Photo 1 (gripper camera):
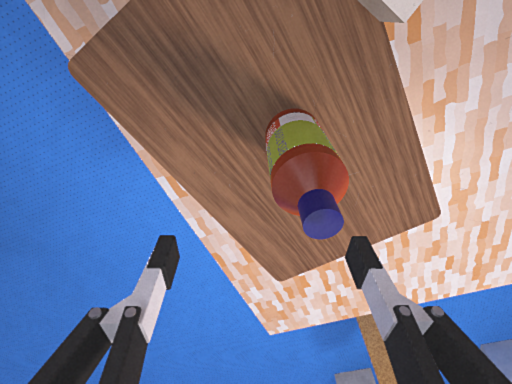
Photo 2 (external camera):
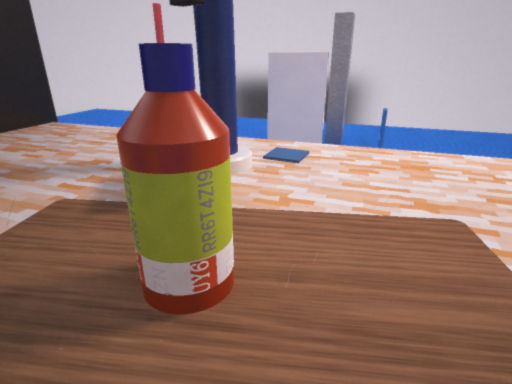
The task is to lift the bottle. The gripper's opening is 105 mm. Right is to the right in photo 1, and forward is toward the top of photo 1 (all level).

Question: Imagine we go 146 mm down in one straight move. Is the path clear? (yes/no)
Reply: no
